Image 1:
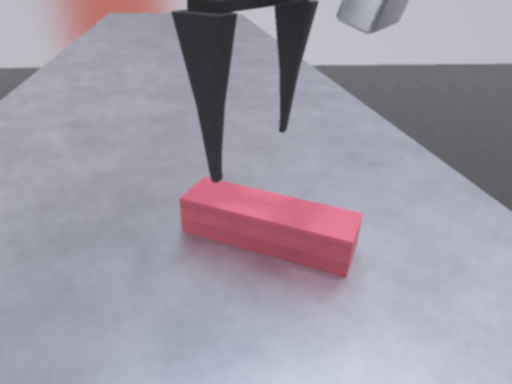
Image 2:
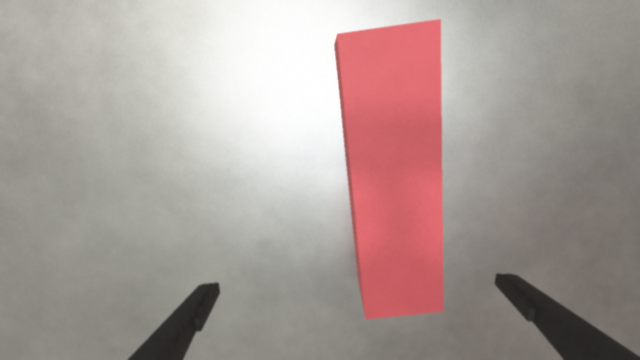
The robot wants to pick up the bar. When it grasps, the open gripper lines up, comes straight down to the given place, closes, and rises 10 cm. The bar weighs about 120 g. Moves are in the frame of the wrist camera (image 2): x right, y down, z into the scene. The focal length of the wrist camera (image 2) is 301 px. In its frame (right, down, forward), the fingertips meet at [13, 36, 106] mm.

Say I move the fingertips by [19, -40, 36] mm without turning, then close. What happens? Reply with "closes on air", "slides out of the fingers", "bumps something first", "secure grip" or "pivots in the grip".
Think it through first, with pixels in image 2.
Open fingertips: [284, 176] and [489, 168]
Their height above the table: 11 mm
Way in: clear.
The fingers overlap it by 18 mm from their tips.
Width at the pads: 37 mm
Once gripped, the pads press on it about 5° from head-on.
Weight: about 120 g
Center of mass: [389, 181], 4 mm horizontally from the middle of where it's gripped
The pads can hold that.
Answer: secure grip

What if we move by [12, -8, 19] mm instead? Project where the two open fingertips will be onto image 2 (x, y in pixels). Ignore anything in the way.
[264, 251] and [497, 243]
